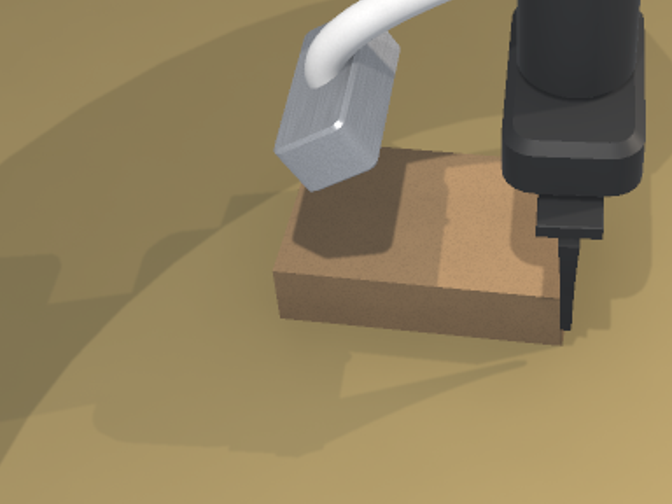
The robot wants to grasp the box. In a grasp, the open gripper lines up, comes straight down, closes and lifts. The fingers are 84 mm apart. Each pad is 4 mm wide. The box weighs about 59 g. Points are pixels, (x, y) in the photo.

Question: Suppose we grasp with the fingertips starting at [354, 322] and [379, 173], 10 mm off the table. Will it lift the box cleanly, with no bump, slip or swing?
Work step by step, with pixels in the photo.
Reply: Way in: clear.
The fingers overlap it by 18 mm from their tips.
Width at the pads: 74 mm
Once gripped, the pads press on it head-on.
Weight: about 59 g
Center of mass: [433, 239], 28 mm horizontally from the middle of where it's gripped
The pads can hold that.
Answer: Yes
